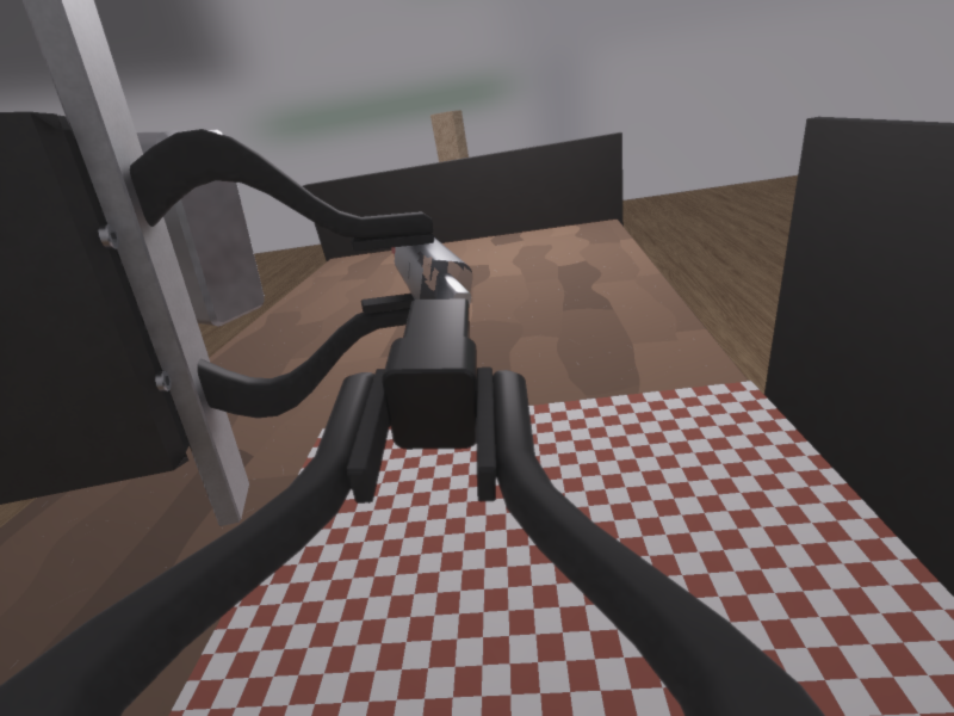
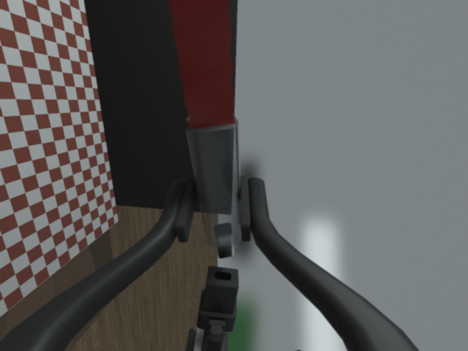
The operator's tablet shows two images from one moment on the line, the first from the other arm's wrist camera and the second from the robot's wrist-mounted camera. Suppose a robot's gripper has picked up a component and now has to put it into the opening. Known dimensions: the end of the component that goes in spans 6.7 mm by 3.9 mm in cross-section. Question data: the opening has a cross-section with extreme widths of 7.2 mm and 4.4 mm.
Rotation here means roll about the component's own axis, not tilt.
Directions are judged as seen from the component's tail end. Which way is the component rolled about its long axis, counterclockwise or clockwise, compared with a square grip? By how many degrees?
12° counterclockwise
